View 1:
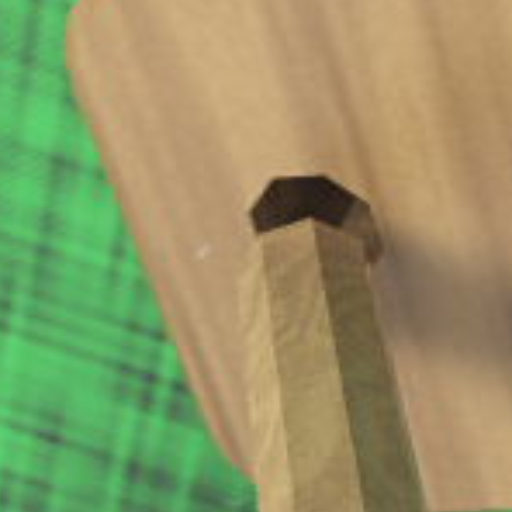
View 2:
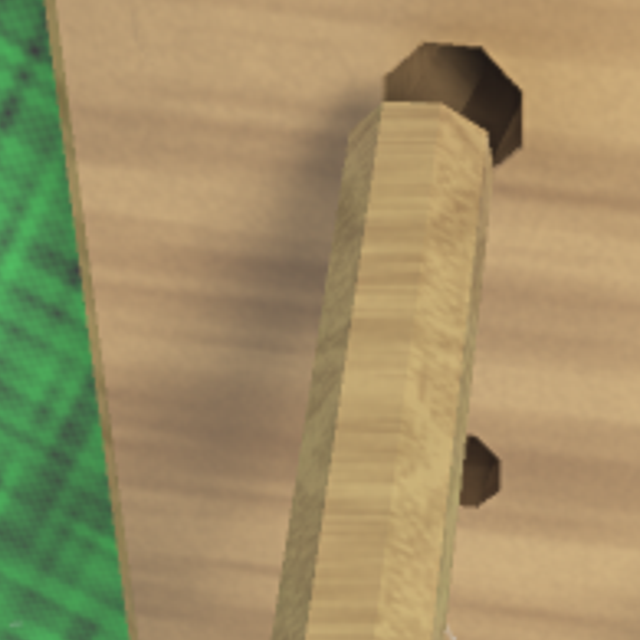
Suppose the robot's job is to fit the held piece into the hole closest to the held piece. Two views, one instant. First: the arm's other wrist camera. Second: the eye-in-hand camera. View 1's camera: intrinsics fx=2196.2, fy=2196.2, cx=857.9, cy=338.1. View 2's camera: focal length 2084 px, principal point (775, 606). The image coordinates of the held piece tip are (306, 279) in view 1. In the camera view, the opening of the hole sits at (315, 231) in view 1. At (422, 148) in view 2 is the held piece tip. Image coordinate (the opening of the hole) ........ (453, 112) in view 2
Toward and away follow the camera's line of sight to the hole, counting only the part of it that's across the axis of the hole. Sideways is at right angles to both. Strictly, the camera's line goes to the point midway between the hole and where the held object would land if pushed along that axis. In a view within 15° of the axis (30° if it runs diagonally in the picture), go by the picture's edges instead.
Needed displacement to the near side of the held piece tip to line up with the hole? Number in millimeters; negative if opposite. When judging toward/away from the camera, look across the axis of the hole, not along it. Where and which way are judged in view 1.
+0.4
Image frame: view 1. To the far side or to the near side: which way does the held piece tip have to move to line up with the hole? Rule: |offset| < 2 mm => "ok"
ok
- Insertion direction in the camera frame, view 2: [0.10, -0.58, 0.81]
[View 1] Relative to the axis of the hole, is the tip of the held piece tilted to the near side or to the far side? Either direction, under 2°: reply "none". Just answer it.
Far side
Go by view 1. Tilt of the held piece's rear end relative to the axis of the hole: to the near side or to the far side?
Near side
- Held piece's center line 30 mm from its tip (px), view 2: (377, 498)
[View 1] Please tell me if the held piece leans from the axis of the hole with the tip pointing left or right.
Left
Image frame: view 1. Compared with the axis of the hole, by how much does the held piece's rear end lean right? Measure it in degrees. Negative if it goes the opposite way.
+14
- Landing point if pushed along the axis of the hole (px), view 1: (326, 241)
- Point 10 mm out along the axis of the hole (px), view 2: (421, 168)
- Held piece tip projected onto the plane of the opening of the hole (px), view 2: (440, 118)
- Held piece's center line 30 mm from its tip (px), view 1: (335, 457)
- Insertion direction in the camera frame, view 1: [0.10, -0.58, 0.81]
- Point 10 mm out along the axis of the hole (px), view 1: (276, 302)
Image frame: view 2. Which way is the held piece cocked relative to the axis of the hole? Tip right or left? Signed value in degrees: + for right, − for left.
-17
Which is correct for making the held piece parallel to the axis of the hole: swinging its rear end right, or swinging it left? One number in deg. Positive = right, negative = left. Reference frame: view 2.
-17
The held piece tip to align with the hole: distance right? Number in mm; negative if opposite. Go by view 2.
+0.6
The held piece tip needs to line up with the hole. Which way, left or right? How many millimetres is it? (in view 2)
Right, 0.6 mm
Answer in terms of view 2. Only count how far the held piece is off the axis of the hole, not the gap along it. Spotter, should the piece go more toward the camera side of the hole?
Yes
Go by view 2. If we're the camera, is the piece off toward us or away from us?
away from us
